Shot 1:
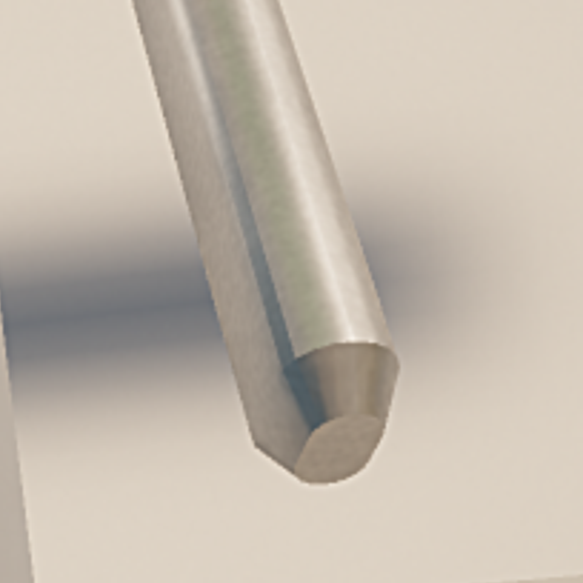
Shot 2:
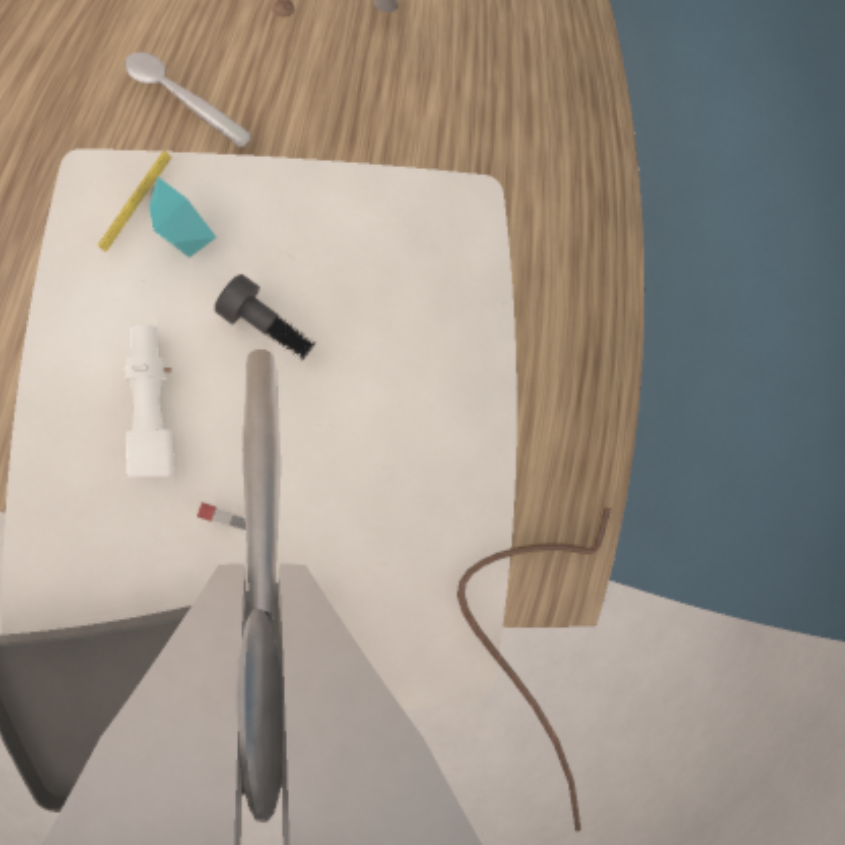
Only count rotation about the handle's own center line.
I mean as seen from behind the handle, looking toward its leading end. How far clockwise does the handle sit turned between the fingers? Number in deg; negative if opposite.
-10
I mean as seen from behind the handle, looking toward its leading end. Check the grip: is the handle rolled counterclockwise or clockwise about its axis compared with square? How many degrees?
Counterclockwise, 10°
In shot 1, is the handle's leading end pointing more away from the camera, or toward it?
Toward
